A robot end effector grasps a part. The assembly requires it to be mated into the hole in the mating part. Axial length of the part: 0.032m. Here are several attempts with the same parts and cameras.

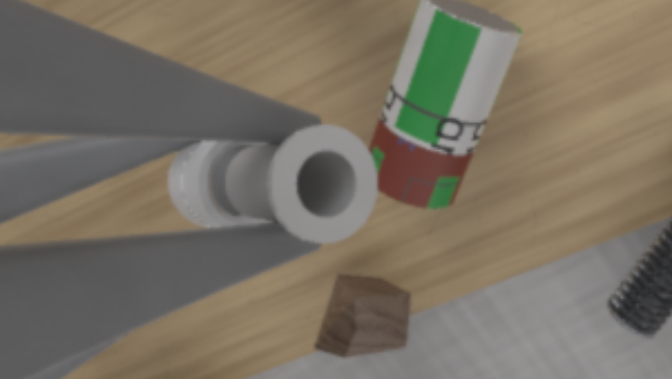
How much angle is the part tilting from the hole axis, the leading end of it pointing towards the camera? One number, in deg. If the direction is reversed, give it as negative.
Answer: 0
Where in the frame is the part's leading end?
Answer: [261, 181]
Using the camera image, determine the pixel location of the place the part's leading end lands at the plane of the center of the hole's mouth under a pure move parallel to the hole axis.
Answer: [250, 181]

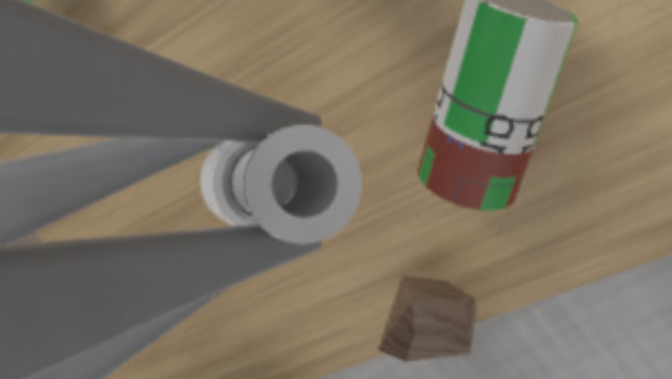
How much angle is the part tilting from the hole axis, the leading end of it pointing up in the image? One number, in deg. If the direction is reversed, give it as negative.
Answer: 0
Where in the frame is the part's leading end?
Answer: [269, 181]
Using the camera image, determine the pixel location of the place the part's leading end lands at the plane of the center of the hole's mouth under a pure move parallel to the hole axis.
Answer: [268, 181]

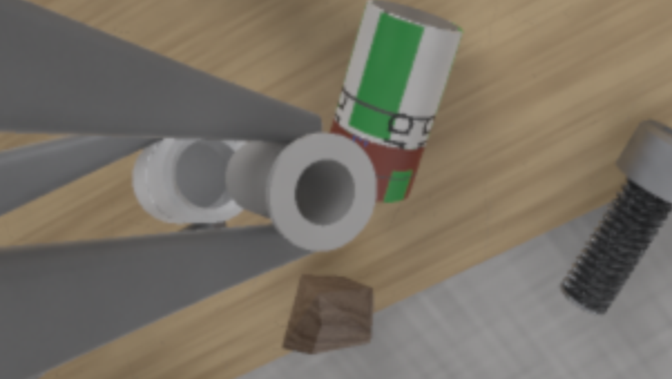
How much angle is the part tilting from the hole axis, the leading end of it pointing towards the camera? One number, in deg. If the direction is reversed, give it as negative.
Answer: -5
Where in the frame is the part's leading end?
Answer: [261, 176]
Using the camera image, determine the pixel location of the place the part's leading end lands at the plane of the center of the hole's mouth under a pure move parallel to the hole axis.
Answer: [223, 181]

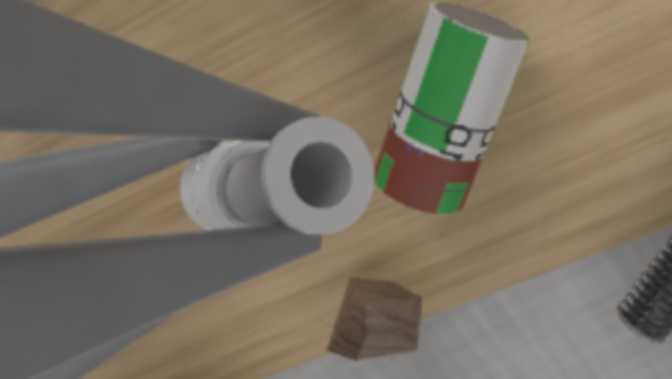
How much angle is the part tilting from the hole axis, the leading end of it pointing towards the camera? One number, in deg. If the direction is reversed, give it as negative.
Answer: -1
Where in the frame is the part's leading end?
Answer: [263, 188]
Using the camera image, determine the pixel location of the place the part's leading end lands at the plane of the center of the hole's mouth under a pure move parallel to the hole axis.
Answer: [248, 187]

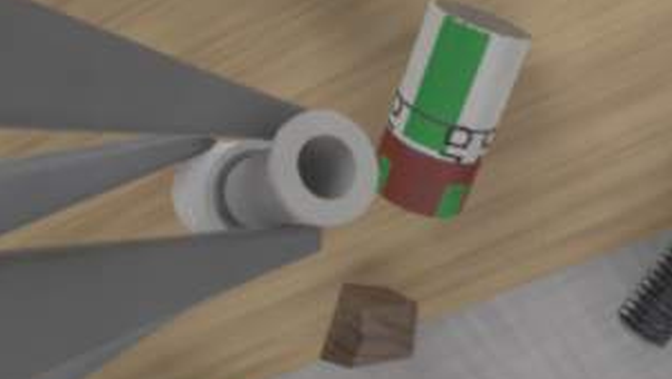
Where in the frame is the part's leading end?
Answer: [260, 193]
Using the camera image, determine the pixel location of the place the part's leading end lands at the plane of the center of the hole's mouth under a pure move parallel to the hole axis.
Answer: [257, 193]

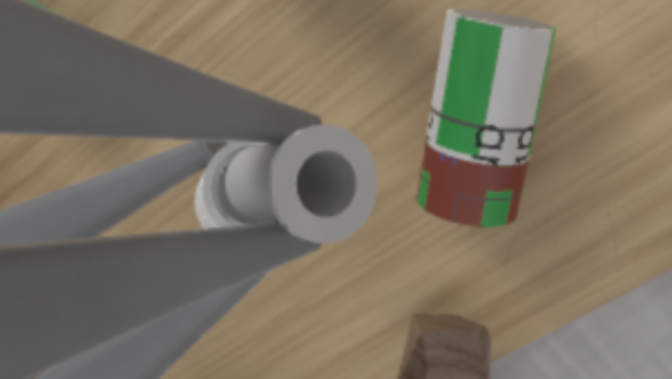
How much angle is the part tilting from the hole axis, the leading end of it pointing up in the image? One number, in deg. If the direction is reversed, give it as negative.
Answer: 9
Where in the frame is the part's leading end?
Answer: [261, 181]
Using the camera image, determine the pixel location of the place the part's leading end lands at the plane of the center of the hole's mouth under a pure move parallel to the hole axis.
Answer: [256, 186]

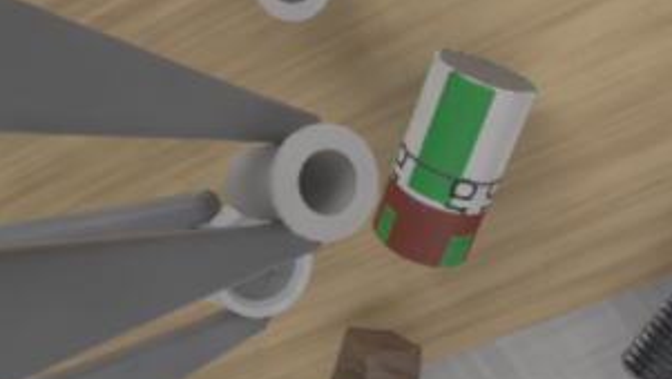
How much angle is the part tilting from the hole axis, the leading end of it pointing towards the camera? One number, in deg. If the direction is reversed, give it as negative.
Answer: 1
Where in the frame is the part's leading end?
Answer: [260, 183]
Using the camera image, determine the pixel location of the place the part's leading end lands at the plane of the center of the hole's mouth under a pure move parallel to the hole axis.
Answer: [258, 183]

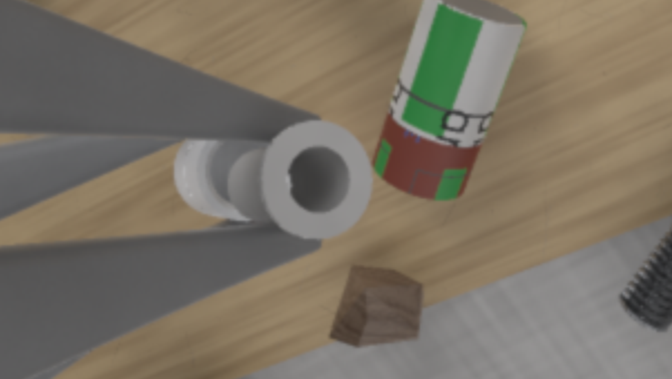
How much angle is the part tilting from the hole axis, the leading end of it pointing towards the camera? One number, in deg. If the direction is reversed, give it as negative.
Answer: 0
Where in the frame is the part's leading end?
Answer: [264, 185]
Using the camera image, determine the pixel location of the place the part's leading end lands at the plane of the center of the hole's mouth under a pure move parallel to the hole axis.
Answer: [247, 184]
